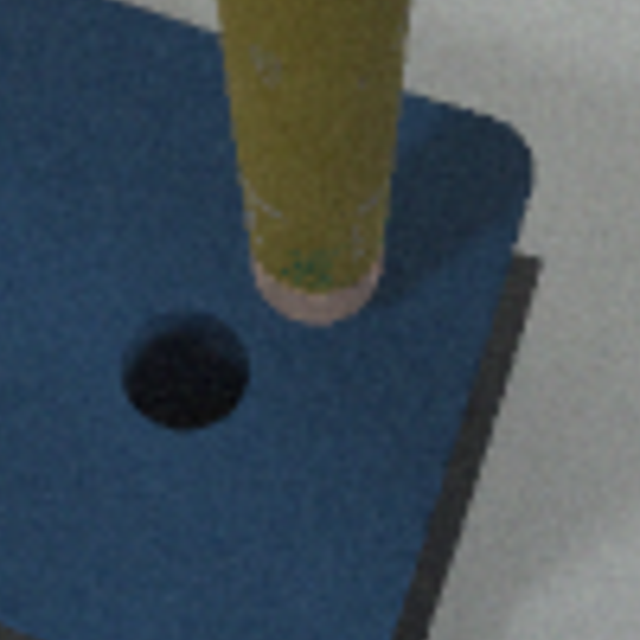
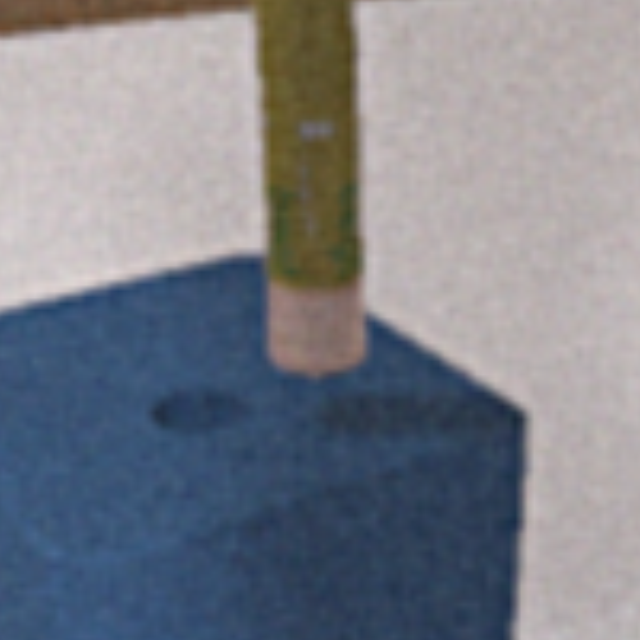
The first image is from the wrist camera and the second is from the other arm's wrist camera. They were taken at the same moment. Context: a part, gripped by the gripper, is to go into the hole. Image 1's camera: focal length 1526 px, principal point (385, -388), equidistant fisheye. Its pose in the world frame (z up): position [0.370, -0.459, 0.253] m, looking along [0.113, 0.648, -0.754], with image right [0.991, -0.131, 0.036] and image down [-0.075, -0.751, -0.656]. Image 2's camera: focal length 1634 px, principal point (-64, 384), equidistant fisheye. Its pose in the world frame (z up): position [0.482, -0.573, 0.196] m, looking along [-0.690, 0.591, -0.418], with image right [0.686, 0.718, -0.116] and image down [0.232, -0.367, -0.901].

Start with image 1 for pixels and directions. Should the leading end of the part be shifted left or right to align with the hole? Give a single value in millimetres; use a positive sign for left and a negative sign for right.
+13.0
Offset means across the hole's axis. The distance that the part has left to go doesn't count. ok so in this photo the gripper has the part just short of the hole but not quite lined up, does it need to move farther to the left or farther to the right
farther to the left
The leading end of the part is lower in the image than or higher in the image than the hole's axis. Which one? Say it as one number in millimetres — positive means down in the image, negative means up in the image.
-9.2
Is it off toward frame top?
Yes
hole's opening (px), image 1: (184, 369)
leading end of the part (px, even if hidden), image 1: (317, 266)
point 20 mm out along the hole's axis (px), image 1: (165, 321)
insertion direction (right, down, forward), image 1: [-0.04, 0.66, 0.75]
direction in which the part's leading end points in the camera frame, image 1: [-0.04, 0.66, 0.75]
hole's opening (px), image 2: (198, 409)
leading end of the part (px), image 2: (317, 359)
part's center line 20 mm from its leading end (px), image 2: (313, 211)
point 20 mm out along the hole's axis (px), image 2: (190, 268)
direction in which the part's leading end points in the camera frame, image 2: [0.12, 0.90, 0.42]
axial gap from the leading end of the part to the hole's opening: 7.8 mm
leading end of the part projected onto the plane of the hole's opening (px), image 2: (318, 414)
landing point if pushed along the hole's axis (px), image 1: (317, 287)
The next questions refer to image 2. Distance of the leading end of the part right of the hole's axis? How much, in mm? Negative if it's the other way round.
+15.7
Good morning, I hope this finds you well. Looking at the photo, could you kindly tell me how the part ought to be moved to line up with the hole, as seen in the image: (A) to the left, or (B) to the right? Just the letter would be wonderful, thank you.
A
